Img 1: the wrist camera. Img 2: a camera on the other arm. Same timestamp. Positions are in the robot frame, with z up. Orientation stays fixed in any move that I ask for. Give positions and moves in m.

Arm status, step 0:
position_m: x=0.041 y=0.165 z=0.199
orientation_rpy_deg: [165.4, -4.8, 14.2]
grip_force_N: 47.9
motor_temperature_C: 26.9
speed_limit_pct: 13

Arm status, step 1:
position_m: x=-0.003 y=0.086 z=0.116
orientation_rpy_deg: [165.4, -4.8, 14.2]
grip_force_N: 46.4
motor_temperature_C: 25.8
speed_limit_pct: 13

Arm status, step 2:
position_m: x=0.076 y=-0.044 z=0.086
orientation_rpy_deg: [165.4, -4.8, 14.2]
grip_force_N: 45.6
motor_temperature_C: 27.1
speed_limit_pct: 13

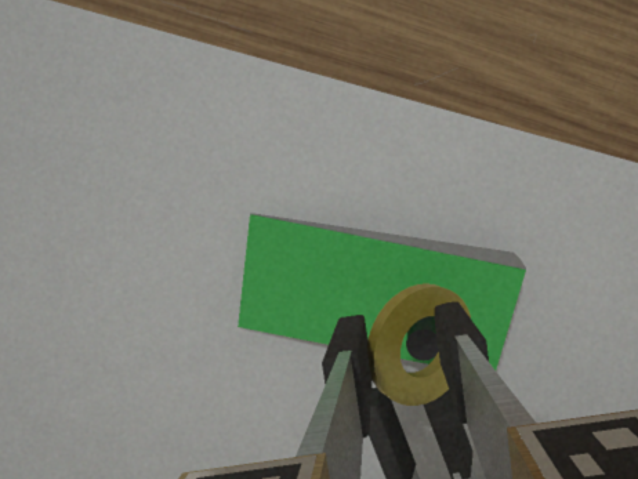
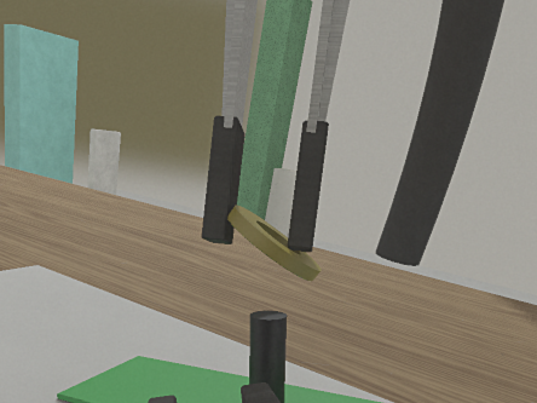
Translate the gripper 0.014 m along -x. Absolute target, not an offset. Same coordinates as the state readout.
x=0.062 y=-0.044 z=0.086
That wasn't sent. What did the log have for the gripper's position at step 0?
x=0.041 y=0.165 z=0.199
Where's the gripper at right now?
x=0.076 y=-0.044 z=0.086
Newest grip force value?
45.6 N
